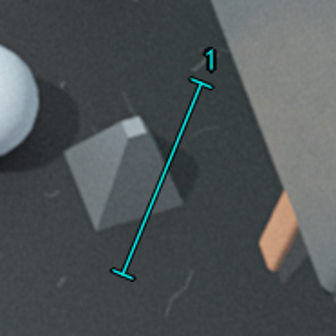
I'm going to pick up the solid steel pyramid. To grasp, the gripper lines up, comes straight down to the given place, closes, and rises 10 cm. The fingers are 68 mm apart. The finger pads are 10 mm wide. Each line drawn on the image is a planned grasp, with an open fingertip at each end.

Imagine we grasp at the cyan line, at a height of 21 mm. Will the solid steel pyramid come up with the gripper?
No.
